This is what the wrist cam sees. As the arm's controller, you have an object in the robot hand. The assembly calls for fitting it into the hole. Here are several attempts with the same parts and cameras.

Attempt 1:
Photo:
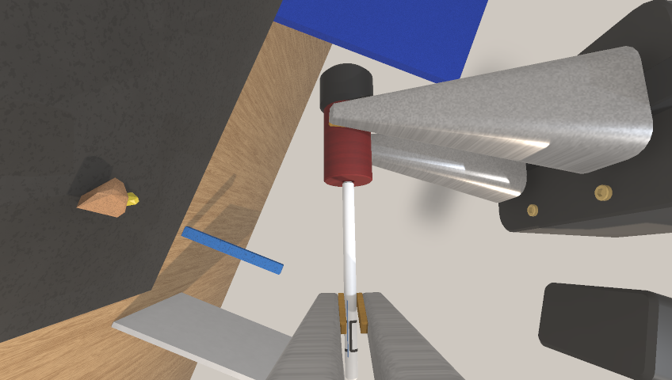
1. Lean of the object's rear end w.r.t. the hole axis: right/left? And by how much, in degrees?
0 degrees
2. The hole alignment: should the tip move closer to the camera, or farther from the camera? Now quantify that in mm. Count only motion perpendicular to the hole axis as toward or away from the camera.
0.0 mm

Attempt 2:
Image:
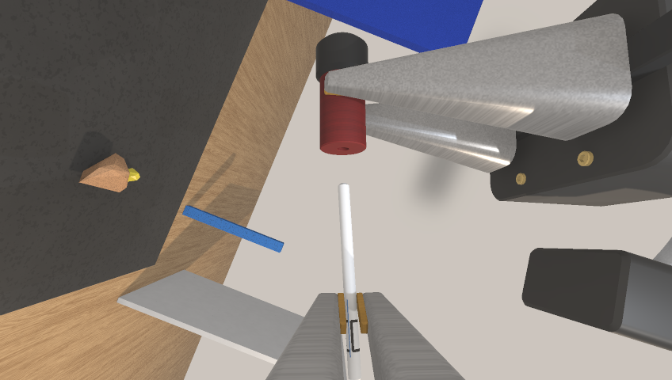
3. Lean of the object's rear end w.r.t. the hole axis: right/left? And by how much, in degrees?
3 degrees right
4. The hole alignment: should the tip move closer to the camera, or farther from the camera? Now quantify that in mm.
0.1 mm closer

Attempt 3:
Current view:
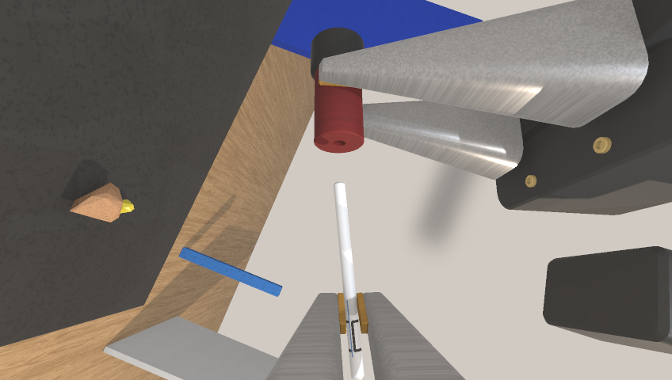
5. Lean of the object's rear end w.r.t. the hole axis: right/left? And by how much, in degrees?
5 degrees right
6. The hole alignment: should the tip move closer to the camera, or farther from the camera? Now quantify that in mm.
7.0 mm closer
